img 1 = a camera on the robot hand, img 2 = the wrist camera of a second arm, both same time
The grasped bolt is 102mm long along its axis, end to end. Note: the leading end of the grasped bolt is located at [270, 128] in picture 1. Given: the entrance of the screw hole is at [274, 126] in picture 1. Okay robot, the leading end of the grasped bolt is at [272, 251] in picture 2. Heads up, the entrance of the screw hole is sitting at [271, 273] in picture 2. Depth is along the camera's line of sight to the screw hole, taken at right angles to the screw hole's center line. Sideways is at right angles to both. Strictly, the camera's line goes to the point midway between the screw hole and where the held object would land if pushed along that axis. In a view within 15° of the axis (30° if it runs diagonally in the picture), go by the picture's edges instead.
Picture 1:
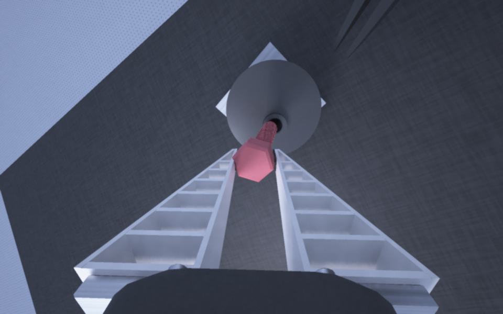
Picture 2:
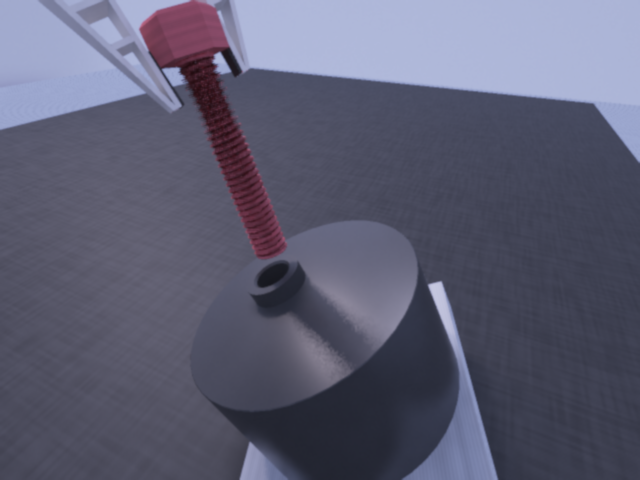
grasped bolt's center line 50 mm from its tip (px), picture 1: [263, 141]
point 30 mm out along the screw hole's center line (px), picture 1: [277, 132]
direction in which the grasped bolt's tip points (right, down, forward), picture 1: [0.20, -0.37, 0.91]
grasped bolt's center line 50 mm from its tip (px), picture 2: [231, 150]
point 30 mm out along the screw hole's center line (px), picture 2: [238, 224]
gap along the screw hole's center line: 9.1 mm
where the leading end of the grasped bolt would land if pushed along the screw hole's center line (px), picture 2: [281, 265]
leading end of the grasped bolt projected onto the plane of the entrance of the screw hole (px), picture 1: [269, 126]
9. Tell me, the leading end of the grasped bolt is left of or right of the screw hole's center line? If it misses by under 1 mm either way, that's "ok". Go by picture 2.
right
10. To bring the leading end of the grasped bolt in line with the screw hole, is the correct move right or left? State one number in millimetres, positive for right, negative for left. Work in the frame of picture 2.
-6.0
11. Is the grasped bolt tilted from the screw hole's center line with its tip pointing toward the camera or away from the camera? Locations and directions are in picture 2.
toward
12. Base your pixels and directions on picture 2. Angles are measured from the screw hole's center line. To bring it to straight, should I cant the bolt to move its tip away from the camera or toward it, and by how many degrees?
Tip away from the camera, 2°
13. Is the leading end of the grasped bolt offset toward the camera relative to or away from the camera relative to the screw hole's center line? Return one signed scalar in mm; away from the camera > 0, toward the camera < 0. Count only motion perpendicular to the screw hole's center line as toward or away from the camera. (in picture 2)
1.6
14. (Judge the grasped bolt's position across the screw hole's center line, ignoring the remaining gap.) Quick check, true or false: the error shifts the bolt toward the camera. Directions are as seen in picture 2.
False
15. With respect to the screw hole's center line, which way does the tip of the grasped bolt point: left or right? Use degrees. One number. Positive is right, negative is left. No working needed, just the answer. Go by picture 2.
-10
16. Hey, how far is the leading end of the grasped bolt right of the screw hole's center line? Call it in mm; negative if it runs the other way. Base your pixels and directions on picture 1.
-6.2
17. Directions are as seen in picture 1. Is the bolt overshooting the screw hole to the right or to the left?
left
